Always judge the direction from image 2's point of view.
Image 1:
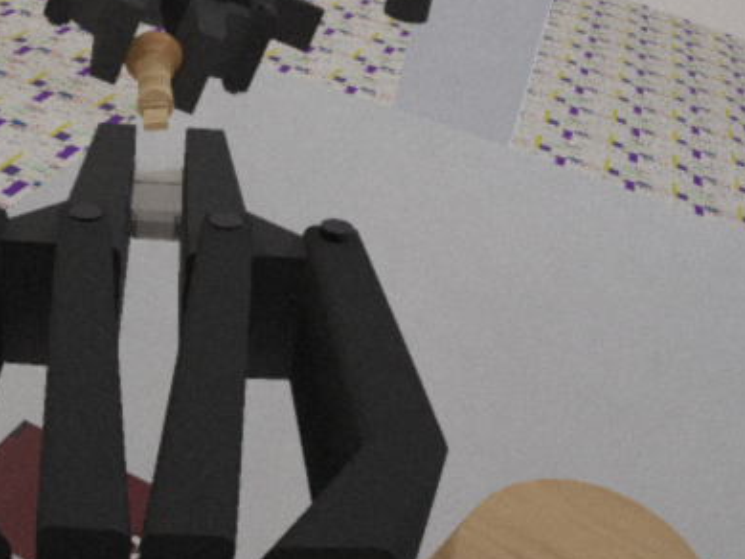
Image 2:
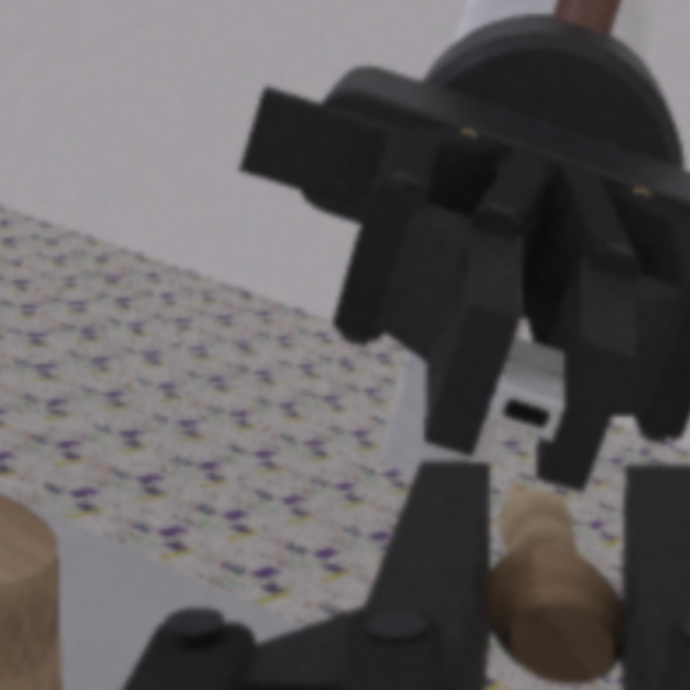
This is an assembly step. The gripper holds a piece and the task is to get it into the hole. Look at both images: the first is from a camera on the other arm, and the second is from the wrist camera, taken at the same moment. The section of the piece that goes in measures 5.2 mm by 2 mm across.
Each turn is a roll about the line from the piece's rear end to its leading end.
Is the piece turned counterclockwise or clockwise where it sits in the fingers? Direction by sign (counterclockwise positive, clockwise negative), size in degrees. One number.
-26
